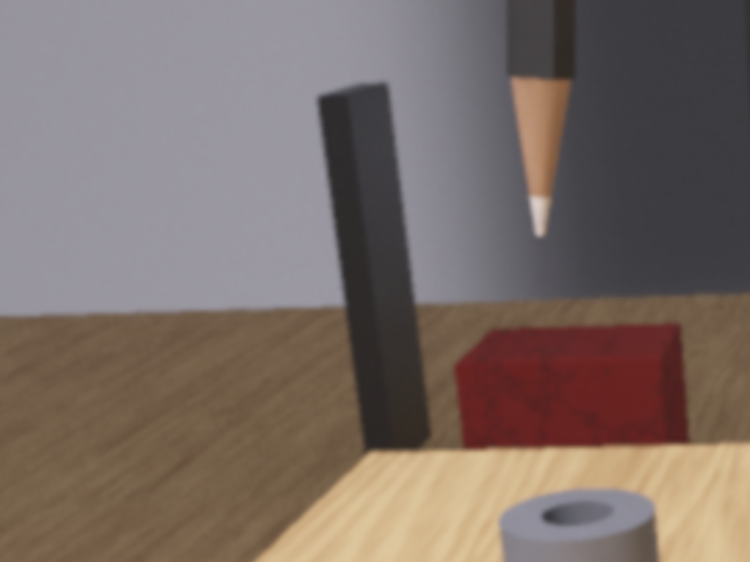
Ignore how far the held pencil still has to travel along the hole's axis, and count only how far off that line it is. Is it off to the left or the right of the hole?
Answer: left
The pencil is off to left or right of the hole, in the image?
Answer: Left
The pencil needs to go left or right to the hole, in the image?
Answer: Right
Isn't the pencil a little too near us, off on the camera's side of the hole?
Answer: No
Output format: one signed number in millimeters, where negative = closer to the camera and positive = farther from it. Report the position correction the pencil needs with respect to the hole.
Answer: -2.7
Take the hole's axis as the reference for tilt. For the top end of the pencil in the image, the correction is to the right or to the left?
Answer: left
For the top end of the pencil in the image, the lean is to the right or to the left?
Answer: right
